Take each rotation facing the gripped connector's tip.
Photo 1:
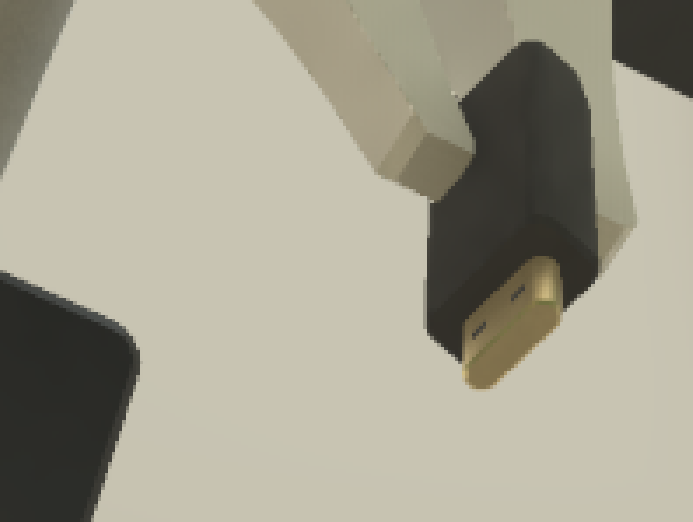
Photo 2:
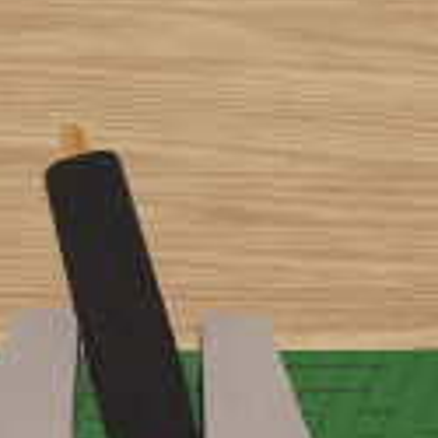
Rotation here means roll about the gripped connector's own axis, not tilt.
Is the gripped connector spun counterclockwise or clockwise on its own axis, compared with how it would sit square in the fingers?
clockwise

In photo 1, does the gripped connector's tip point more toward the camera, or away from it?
toward
